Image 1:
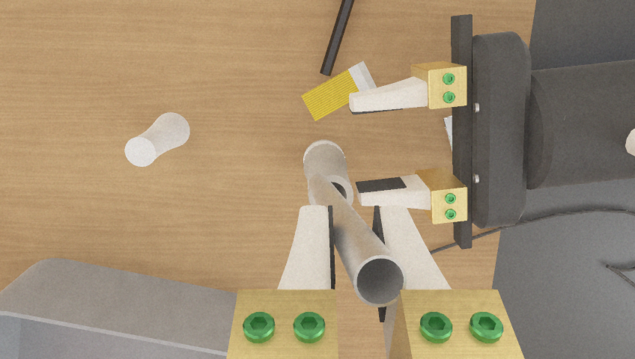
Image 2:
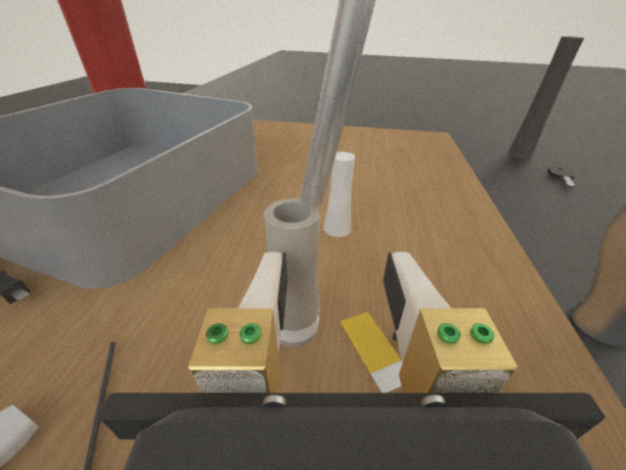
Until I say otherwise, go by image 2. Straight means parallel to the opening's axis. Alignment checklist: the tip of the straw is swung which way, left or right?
left
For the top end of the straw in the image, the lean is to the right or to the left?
right
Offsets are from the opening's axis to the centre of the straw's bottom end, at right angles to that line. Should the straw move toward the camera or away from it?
toward
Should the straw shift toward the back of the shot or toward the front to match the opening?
Toward the front
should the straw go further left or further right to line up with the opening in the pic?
further left
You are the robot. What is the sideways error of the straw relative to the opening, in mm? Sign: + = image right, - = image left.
+7.9 mm
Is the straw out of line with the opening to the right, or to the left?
right
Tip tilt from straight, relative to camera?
4° away from the camera.
